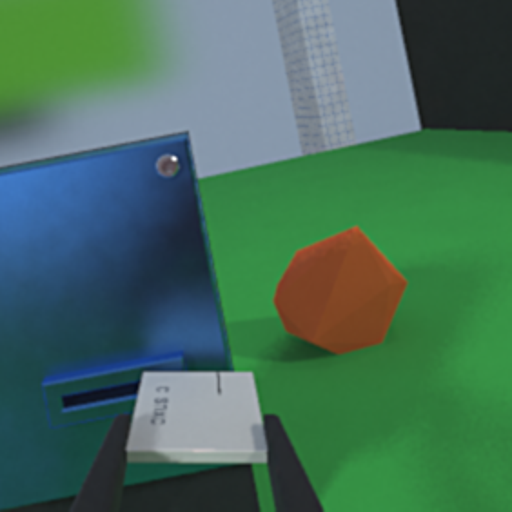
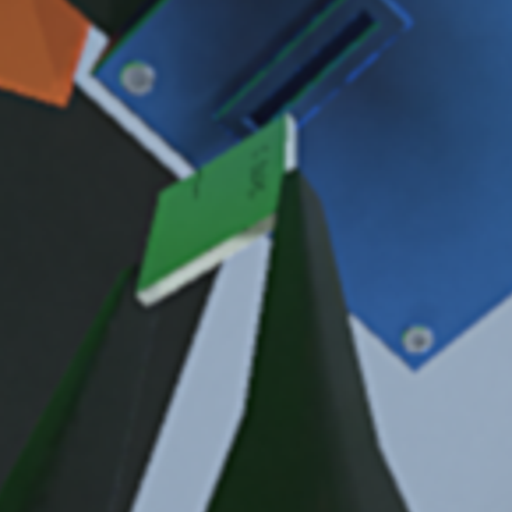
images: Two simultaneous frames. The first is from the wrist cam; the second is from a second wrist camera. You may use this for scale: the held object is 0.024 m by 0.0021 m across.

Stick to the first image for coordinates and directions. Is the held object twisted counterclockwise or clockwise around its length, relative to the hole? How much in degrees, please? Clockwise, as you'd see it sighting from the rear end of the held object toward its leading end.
Clockwise, 11°
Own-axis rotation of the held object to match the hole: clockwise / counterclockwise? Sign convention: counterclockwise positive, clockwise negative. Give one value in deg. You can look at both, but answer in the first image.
11
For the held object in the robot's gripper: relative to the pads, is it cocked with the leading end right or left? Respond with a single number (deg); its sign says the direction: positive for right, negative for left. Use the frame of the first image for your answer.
0
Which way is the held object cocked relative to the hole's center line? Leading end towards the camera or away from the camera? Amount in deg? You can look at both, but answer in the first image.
Away, 1°
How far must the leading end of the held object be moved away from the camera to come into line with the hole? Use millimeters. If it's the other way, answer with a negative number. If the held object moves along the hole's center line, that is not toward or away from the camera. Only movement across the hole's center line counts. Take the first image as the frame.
6.7
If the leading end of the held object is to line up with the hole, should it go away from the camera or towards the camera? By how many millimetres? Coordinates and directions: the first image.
Away, 6.7 mm
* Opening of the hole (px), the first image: [116, 393]
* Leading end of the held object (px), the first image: [197, 376]
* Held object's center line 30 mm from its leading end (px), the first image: [196, 450]
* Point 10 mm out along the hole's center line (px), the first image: [109, 416]
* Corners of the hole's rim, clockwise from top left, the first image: [60, 397], [169, 376], [171, 388], [62, 410]
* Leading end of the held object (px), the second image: [227, 158]
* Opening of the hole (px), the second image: [310, 72]
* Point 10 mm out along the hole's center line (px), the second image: [309, 95]
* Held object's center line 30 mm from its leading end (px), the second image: [214, 250]
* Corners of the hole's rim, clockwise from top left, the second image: [246, 119], [363, 10], [376, 23], [259, 131]
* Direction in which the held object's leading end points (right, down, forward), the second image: [-0.02, -0.46, 0.89]
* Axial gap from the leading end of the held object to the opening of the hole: 1.2 mm
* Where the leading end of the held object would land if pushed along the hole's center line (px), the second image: [228, 155]
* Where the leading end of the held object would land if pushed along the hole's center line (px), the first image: [197, 374]
